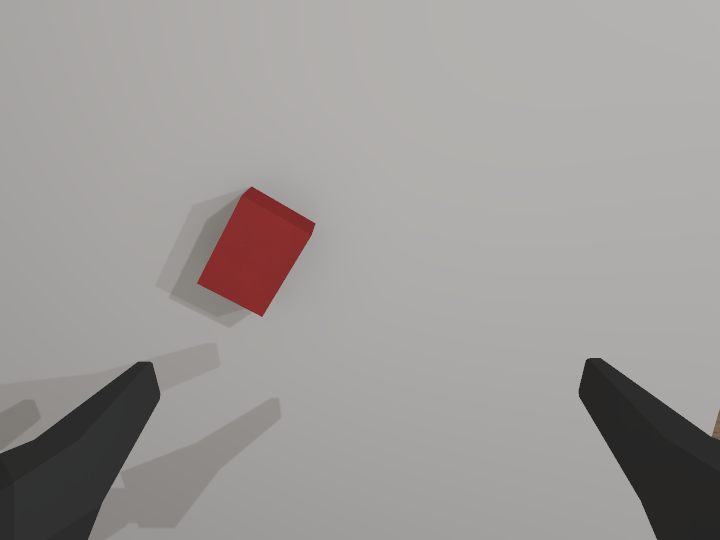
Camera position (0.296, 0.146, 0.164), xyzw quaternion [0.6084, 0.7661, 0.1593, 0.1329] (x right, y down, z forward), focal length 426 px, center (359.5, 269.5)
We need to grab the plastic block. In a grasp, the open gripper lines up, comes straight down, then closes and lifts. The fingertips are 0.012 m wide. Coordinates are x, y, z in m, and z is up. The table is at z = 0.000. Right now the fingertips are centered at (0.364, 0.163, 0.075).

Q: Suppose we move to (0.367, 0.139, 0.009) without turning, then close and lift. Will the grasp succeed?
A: Yes

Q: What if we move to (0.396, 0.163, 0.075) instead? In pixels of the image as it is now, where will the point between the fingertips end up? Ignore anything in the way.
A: (341, 466)

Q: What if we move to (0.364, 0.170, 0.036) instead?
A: (386, 308)

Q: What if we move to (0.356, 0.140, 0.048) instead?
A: (300, 287)

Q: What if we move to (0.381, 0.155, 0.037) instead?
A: (333, 344)

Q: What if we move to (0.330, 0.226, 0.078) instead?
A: (666, 320)

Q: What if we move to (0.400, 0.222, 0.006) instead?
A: (474, 368)

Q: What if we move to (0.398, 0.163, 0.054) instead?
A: (343, 418)
